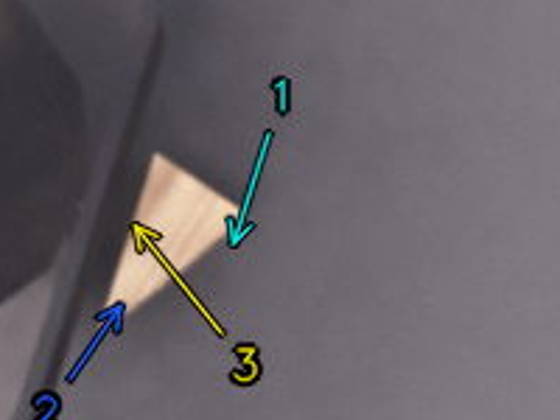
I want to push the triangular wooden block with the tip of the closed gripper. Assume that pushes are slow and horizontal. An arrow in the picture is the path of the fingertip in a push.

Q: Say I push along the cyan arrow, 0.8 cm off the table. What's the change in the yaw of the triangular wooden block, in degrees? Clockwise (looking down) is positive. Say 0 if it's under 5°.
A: 45
